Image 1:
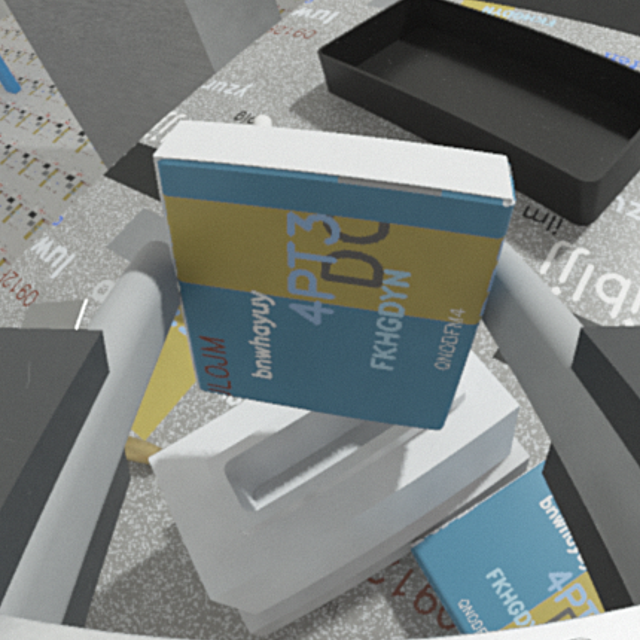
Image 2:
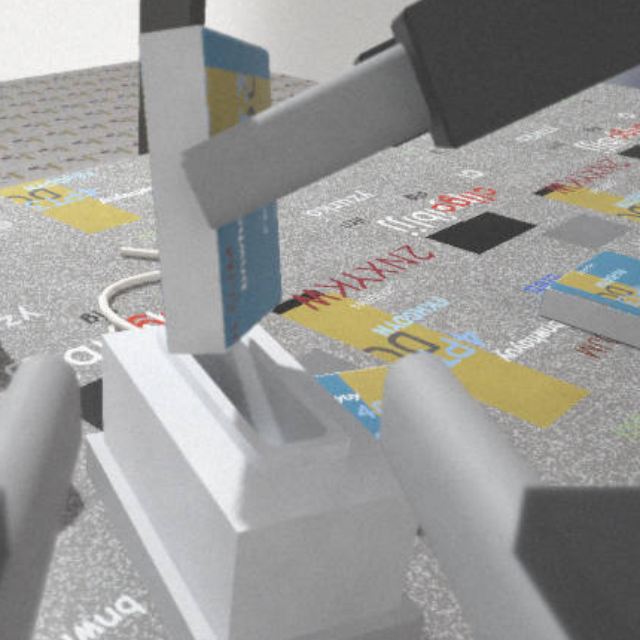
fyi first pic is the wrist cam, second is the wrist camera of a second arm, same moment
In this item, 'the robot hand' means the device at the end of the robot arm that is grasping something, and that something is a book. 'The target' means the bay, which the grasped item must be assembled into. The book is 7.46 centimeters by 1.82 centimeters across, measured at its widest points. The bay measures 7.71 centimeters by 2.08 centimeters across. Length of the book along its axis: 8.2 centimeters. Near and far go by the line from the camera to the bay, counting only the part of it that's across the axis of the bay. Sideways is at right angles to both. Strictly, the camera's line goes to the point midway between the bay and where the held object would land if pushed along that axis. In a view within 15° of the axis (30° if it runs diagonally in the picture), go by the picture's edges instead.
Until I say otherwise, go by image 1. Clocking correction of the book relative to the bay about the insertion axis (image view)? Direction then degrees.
CCW 39 deg

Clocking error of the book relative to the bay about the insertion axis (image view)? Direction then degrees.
CW 39 deg

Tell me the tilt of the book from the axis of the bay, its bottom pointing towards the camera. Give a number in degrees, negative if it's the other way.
3

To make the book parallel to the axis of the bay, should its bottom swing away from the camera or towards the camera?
Away

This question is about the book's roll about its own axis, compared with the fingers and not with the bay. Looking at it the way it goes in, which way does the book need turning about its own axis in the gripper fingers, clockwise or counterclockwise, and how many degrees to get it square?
12° counterclockwise

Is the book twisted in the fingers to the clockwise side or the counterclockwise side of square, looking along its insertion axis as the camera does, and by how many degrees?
the clockwise side, 12 degrees

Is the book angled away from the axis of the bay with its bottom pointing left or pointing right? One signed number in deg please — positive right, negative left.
-17

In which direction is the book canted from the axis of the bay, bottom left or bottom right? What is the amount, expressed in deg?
Left, 17°

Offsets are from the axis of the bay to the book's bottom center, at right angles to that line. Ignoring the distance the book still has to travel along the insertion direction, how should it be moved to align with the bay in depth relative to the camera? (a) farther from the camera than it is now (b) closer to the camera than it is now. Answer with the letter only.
b

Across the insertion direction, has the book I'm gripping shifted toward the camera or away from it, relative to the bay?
It has shifted away from the camera.
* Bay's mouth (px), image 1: (334, 429)
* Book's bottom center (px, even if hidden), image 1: (323, 390)
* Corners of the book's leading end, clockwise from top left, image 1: (215, 350), (444, 387), (442, 431), (199, 390)
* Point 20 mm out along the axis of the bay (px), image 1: (321, 403)
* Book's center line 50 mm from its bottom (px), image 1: (330, 267)
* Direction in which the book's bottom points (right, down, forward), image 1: [0.02, 0.73, 0.69]
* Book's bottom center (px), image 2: (231, 325)
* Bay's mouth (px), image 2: (243, 377)
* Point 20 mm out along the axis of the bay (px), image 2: (248, 321)
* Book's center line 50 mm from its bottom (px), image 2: (219, 158)
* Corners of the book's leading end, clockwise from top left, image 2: (169, 353), (235, 304), (280, 302), (225, 353)
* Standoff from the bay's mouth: 18.0 mm
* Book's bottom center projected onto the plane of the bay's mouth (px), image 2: (227, 375)
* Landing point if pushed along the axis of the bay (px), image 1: (335, 414)

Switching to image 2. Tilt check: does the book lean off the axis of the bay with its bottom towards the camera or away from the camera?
Towards

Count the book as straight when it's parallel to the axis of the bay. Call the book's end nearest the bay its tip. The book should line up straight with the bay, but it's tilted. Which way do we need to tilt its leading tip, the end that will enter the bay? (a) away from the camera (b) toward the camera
a
